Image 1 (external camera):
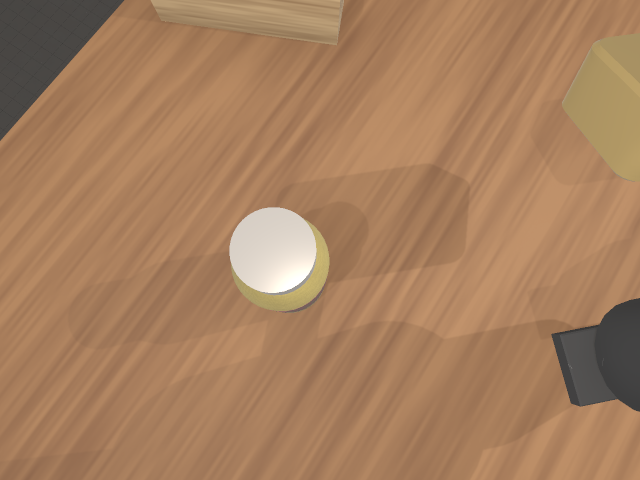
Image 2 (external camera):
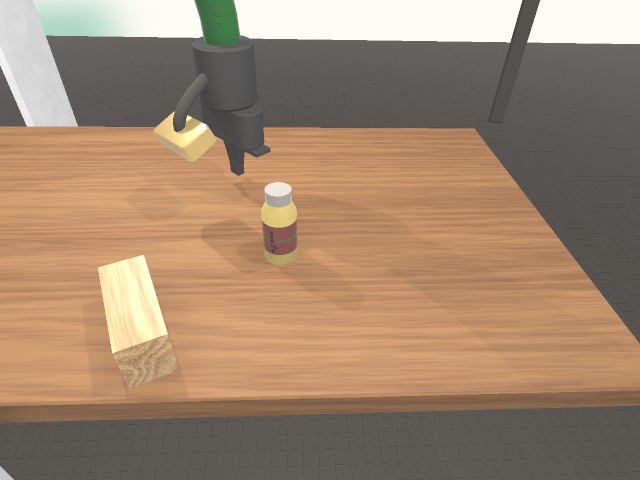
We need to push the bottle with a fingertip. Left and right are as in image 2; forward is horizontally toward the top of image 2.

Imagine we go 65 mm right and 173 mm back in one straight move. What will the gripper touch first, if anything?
The bottle
